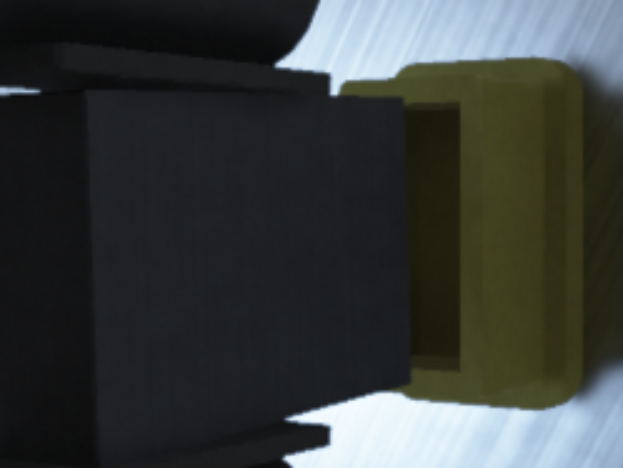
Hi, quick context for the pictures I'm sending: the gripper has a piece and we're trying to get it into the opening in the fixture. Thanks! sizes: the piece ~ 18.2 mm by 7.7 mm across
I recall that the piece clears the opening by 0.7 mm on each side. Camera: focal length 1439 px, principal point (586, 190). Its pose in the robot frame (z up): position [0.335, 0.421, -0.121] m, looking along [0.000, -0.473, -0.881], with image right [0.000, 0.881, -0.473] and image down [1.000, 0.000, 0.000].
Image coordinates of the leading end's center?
(360, 239)
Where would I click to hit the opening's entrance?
(408, 236)
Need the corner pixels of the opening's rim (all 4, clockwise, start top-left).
(358, 105), (459, 101), (459, 372), (358, 365)
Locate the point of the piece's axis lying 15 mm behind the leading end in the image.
(194, 260)
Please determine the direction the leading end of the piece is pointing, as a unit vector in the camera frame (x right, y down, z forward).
[0.47, -0.04, 0.88]
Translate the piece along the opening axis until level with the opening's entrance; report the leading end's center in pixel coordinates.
(465, 234)
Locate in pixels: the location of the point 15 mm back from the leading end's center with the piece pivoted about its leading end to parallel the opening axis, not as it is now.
(194, 248)
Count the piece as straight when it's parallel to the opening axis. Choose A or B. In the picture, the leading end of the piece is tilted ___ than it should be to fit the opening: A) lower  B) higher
B
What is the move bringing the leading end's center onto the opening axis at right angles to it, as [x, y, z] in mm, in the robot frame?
[0.2, -5.0, 0.0]
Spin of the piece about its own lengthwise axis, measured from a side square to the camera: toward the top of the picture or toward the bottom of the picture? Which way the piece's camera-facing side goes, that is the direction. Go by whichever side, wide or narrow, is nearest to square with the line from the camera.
Down
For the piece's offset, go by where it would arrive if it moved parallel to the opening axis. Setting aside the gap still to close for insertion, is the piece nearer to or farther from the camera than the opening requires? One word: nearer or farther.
nearer
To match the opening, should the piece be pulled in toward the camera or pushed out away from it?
Pushed out
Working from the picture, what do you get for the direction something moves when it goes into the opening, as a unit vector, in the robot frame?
[0.00, 0.00, -1.00]
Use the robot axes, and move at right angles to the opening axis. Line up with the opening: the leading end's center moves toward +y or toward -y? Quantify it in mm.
5.0 mm -y
